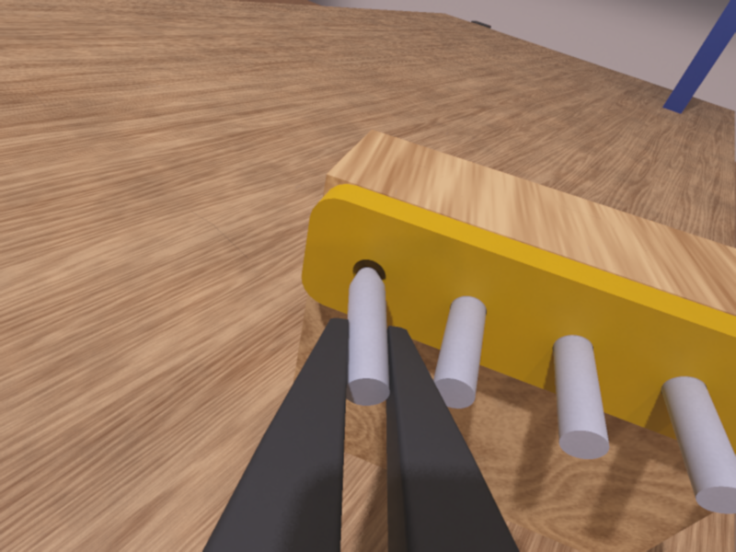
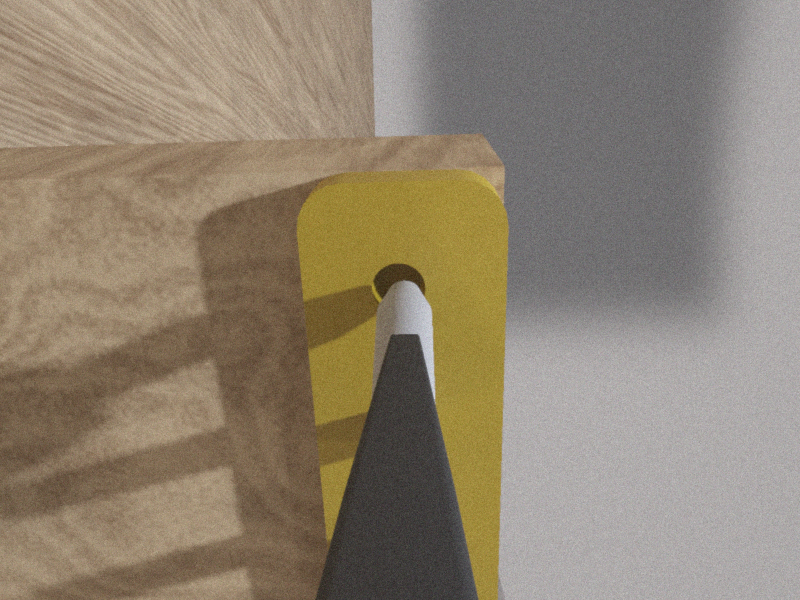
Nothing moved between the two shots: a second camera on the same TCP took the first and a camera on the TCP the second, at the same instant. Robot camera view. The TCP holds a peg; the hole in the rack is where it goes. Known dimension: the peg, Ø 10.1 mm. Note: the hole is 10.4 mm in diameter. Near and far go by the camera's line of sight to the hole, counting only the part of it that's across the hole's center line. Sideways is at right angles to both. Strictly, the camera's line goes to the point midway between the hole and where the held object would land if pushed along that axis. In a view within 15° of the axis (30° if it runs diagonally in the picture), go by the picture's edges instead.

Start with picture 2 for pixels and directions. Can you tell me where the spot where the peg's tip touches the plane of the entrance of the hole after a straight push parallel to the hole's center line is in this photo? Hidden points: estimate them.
(404, 288)
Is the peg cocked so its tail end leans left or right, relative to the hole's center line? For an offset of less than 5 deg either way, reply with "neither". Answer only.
neither
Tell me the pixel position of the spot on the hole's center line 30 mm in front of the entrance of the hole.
(394, 360)
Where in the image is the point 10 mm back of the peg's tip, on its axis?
(404, 328)
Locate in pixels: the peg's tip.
(404, 292)
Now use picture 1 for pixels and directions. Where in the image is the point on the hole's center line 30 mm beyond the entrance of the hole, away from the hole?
(332, 342)
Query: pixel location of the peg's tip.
(367, 275)
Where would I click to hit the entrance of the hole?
(369, 274)
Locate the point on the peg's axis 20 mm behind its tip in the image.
(367, 325)
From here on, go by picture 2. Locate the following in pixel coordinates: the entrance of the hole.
(398, 288)
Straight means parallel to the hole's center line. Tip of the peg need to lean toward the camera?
No
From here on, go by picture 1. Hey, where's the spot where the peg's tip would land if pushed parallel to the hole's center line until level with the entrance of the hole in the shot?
(369, 271)
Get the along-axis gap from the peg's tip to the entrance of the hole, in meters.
0.002
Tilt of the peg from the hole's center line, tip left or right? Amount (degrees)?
17.3 deg left
